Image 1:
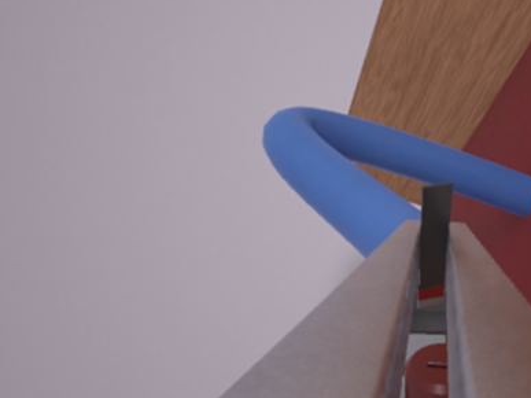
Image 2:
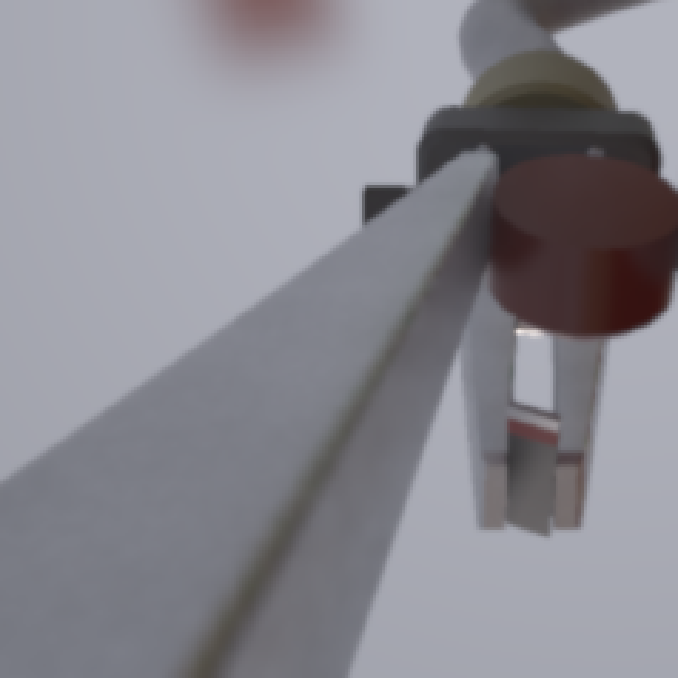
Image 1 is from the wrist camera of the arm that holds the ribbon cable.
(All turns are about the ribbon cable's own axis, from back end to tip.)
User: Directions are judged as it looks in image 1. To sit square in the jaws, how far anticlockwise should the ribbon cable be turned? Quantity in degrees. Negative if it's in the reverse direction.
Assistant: -16.6

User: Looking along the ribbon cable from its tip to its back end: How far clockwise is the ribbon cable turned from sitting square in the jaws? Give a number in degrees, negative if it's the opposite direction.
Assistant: 16.6

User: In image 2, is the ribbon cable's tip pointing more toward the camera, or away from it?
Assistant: Toward

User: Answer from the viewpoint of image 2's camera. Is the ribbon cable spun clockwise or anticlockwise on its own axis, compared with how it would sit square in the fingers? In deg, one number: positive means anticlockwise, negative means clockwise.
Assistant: -16.6
